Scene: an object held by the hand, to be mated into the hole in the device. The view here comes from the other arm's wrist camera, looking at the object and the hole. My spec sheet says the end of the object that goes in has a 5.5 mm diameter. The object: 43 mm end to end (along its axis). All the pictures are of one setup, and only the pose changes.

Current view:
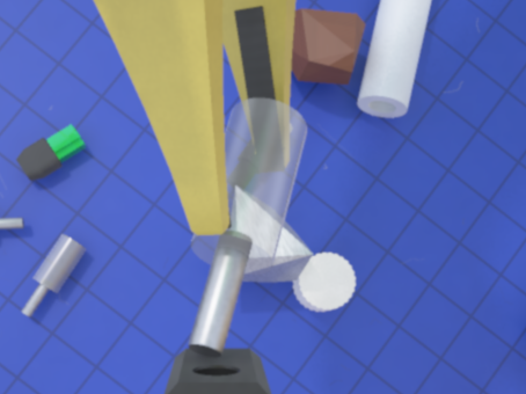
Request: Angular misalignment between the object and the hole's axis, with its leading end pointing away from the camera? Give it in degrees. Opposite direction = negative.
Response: -28.5
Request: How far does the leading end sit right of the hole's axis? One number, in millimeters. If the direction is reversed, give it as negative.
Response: -1.7
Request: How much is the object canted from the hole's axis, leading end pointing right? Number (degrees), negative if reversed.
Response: -15.0
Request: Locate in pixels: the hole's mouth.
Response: (216, 370)

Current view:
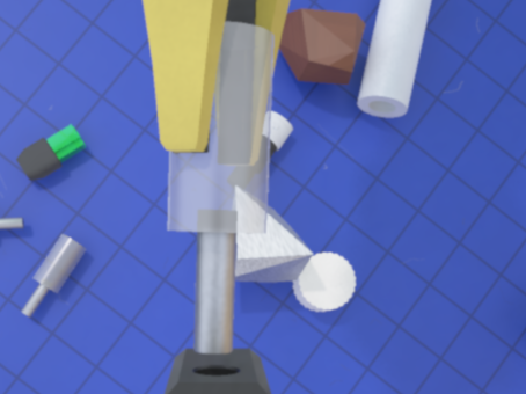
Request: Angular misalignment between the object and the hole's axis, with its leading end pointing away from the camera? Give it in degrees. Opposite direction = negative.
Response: -1.1
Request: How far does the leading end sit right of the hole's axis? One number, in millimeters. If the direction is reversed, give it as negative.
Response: -0.5
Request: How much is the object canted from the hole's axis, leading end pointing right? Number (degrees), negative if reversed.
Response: -1.9
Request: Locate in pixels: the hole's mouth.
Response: (216, 370)

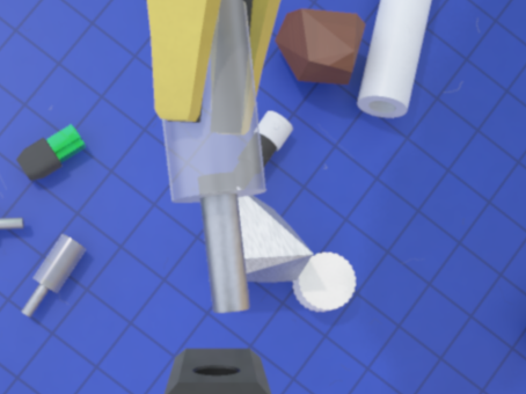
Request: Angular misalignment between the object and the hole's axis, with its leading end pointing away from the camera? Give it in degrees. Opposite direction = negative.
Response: -3.2
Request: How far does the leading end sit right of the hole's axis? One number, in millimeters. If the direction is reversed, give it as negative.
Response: 2.2
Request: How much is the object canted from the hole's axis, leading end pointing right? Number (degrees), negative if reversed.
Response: 6.5
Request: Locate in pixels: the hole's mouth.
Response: (216, 370)

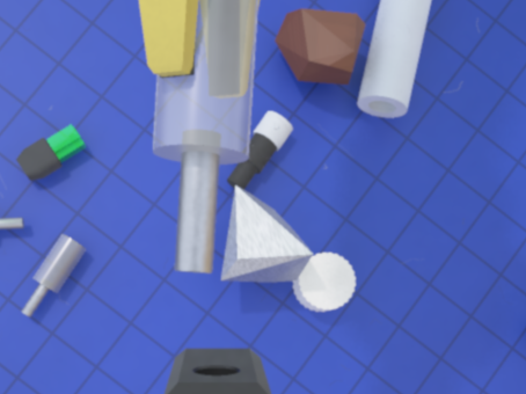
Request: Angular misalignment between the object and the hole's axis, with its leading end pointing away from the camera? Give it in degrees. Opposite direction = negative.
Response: -6.3
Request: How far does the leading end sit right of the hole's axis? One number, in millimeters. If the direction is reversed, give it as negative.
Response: -3.2
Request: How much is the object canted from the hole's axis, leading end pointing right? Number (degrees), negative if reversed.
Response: -3.7
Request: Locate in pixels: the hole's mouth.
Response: (216, 370)

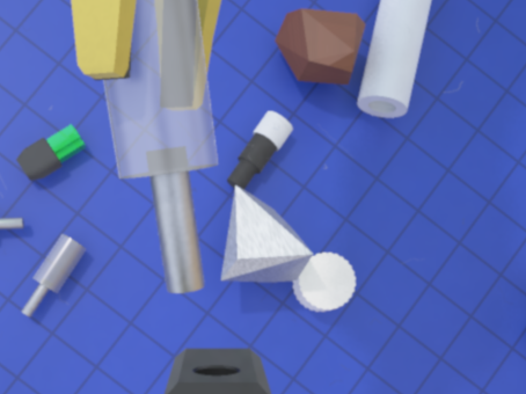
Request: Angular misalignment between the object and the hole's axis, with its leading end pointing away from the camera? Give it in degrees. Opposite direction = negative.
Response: 6.6
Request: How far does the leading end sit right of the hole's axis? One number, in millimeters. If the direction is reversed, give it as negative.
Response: -4.3
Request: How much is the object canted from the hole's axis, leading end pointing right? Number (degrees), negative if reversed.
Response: 7.6
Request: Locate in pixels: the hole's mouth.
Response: (216, 370)

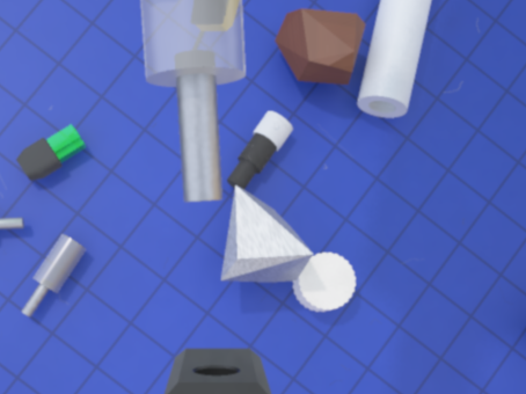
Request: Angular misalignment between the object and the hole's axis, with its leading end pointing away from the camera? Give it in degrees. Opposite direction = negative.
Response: 0.3
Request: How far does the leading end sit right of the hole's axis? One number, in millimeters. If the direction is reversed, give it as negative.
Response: -1.8
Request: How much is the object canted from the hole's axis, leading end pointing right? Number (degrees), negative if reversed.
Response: 3.3
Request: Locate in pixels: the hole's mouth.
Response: (216, 370)

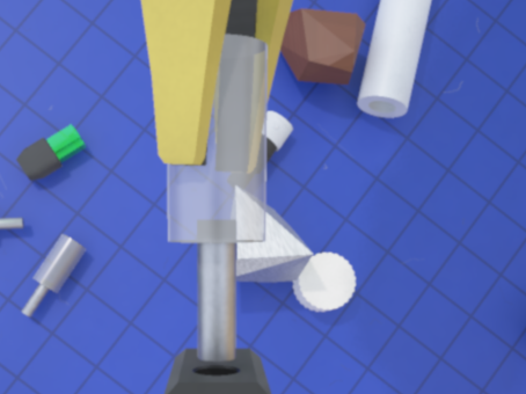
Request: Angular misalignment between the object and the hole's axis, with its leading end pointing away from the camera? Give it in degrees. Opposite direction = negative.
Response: 0.0
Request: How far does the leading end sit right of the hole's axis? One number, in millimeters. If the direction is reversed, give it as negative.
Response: 0.1
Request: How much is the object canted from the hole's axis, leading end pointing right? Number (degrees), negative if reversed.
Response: 0.0
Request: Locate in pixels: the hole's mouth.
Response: (216, 370)

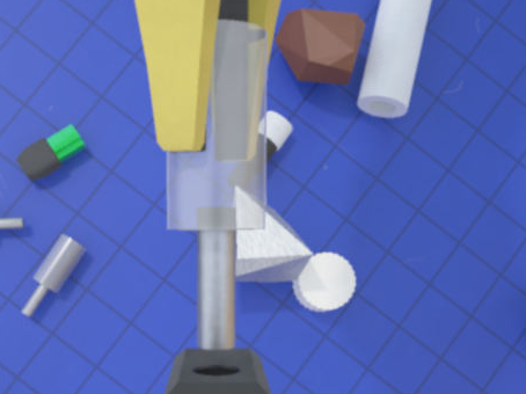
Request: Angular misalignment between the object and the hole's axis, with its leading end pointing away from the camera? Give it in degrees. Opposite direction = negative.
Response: 0.0
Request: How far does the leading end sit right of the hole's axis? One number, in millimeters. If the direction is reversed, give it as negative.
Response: 0.0
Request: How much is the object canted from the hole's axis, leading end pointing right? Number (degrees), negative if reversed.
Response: 0.0
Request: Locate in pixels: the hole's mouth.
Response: (216, 370)
